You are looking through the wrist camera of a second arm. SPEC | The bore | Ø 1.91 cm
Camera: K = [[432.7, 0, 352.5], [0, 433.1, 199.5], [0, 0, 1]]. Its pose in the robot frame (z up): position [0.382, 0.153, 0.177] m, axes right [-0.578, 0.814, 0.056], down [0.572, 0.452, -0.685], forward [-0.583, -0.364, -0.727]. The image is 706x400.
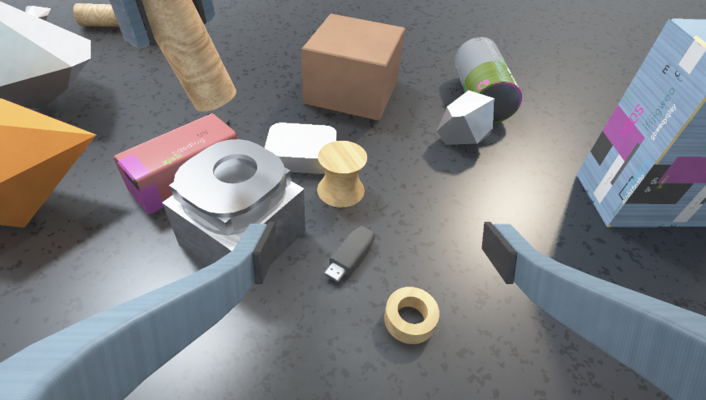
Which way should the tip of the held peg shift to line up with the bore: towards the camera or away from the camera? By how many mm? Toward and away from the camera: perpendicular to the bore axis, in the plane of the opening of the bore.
Towards, 6 mm
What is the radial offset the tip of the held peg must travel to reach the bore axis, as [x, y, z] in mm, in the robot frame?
[1.8, 6.3, 0.0]
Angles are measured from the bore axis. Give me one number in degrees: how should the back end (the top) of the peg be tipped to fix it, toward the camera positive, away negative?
+8°
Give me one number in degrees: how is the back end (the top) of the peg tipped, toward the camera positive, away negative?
-8°
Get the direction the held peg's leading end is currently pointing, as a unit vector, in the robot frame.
[-0.14, 0.26, -0.95]
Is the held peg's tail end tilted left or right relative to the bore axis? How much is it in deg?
Left, 16°
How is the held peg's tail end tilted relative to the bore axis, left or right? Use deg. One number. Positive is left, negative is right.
16
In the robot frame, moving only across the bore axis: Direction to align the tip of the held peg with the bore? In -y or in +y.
+y
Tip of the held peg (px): [215, 98]
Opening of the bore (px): [235, 168]
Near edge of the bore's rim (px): [238, 183]
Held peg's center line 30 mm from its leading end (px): [175, 24]
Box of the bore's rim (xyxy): [212, 154, 257, 183]
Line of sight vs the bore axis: 48°
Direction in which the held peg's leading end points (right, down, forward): [0.24, 0.69, 0.68]
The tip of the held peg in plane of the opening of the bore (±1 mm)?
No
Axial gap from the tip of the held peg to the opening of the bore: 32 mm
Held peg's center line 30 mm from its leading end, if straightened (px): [200, 23]
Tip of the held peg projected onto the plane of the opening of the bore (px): [228, 160]
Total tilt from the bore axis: 17°
